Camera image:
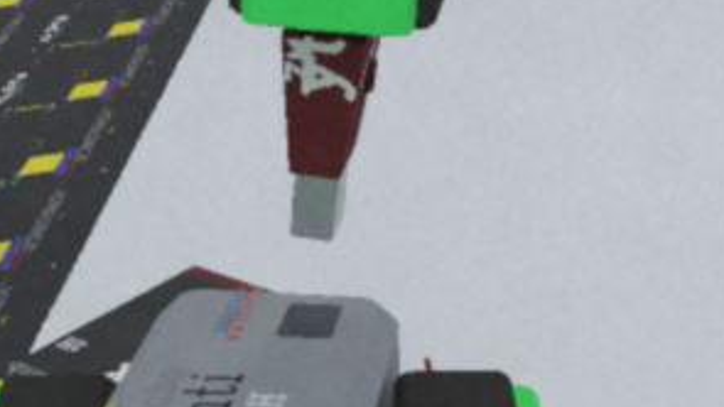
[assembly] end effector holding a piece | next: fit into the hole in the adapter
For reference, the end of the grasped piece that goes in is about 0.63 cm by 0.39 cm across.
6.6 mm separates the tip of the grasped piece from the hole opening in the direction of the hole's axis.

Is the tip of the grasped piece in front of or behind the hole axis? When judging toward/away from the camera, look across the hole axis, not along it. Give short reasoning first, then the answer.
Tip at [316, 227], hole at [309, 320]
Gap along the axis ≈ 6.6 mm
Pushed straight in, it lands at [317, 298]
Its miss has a component of 21.6 px away from the viewer
Scale that way ≈ 4.61 px/mm
Offset = 21.6 / 4.61 = 4.7 mm
Answer: behind

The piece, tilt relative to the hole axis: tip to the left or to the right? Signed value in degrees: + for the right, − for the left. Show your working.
Tip at [316, 227]
10 mm back along its center line: [327, 117]
If it were straight, that would be at [314, 117]
The difference has a component of 13.1 px to the right
At about 11.66 px/mm, that's 13.1 / 11.66 = 1.1 mm
Its back end leans asin(1.1 / 10) = 6° that way, so its tip points to the left
Answer: -6

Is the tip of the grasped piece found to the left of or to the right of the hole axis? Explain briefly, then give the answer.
Tip at [316, 227], hole at [309, 320]
Gap along the axis ≈ 6.6 mm
Pushed straight in, it lands at [317, 298]
Its miss has a component of 8.5 px to the right
Scale that way ≈ 11.58 px/mm
Offset = 8.5 / 11.58 = 0.7 mm
Answer: right

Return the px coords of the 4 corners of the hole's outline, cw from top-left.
[289, 302], [343, 305], [331, 339], [274, 336]

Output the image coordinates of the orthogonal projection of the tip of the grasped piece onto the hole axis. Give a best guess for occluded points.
[308, 247]

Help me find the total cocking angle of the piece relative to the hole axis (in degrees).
6
